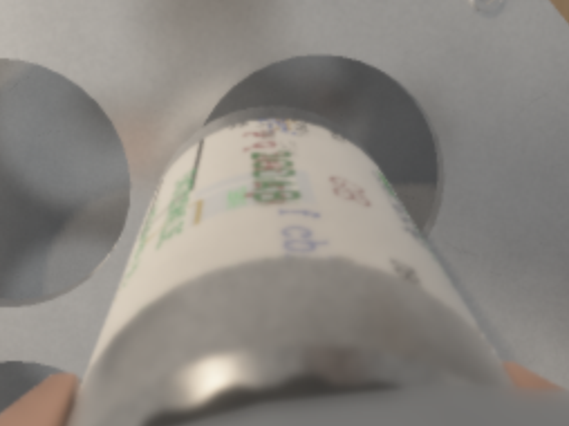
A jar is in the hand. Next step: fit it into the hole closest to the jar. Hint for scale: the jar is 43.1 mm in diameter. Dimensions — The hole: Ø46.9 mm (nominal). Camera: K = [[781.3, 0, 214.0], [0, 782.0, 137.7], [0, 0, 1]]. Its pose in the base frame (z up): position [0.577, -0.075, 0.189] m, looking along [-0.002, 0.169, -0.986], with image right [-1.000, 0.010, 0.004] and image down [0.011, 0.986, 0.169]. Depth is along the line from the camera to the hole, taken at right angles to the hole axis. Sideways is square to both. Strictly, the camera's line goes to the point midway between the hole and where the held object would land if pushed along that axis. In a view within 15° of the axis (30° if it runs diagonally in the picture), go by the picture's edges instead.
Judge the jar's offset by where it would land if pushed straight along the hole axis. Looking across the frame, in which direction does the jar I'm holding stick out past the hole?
To the left.
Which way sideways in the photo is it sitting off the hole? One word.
left
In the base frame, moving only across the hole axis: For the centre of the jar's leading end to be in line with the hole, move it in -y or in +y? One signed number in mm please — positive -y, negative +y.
6.5
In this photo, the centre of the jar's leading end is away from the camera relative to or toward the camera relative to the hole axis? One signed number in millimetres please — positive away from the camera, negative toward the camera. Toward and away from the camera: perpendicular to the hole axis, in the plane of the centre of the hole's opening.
2.7
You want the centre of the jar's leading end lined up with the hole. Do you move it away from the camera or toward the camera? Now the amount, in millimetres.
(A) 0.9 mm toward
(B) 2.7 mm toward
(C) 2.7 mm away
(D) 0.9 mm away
B
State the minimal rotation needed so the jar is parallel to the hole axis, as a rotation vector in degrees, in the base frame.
[4, -2, 0]
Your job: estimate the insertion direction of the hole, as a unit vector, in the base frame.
[0.00, 0.00, -1.00]
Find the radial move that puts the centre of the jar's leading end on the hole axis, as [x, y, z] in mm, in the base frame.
[-8.6, -6.5, 0.0]
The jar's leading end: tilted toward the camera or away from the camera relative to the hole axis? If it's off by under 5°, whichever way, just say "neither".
neither
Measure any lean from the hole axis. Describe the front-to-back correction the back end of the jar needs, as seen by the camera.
Leaning toward the camera
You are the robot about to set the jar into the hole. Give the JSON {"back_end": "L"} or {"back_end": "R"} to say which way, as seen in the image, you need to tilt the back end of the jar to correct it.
{"back_end": "R"}
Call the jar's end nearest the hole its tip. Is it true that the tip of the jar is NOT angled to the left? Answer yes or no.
yes
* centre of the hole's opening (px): (316, 182)
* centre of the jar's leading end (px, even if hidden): (270, 219)
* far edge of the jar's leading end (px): (310, 310)
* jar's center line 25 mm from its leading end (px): (276, 274)
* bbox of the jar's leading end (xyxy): [165, 116, 377, 317]
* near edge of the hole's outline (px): (268, 65)
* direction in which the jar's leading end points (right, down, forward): [0.04, -0.23, 0.97]
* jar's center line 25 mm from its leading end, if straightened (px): (283, 264)
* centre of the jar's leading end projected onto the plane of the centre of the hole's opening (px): (270, 217)
